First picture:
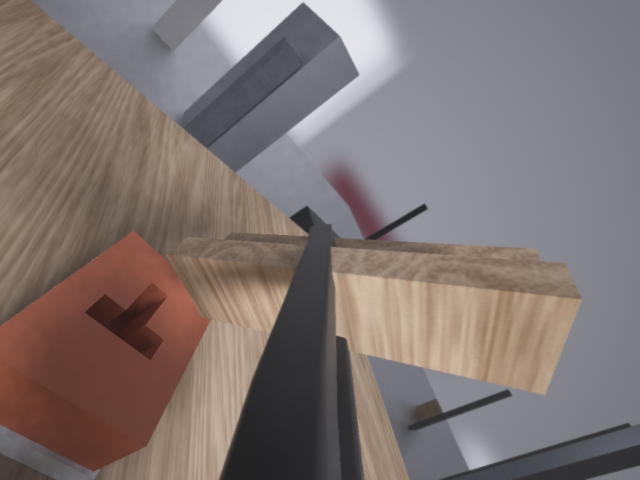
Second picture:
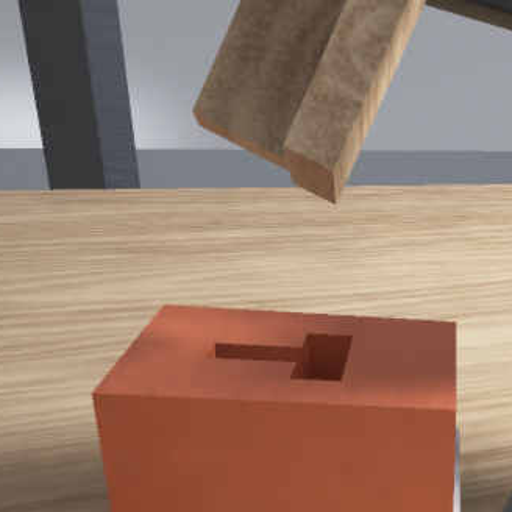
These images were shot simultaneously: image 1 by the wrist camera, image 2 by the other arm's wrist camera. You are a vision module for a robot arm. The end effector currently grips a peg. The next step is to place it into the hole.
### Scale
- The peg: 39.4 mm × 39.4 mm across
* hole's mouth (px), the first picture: (141, 310)
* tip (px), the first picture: (212, 262)
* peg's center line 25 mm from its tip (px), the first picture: (251, 266)
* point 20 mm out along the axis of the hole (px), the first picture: (164, 294)
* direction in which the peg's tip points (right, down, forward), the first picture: [-0.91, -0.05, 0.42]
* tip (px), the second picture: (266, 154)
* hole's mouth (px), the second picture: (279, 353)
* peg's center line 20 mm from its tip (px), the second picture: (295, 88)
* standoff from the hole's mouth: 57.1 mm
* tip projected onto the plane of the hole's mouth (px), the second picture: (279, 353)
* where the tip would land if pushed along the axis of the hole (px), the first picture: (142, 310)
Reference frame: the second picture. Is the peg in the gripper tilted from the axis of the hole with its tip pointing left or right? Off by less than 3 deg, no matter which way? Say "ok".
left
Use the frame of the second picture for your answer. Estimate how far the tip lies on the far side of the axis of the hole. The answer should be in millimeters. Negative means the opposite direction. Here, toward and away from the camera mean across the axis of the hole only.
+0.3
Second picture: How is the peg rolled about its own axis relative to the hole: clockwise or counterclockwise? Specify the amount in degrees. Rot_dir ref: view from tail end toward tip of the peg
0.1 deg clockwise
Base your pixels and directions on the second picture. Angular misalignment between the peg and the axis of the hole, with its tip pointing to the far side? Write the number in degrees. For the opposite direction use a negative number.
-22.8
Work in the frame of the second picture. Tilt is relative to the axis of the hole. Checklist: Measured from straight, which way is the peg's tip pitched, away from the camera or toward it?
The tip is pitched 22.8° toward the camera.
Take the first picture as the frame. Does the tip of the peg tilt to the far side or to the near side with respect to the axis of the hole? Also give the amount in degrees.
18.0 deg to the far side
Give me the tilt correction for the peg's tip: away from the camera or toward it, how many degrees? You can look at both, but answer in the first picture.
Toward the camera, 18.0°
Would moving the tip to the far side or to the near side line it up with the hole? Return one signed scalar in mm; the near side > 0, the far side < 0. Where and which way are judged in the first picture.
+0.2
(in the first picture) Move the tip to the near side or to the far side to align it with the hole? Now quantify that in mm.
0.2 mm to the near side
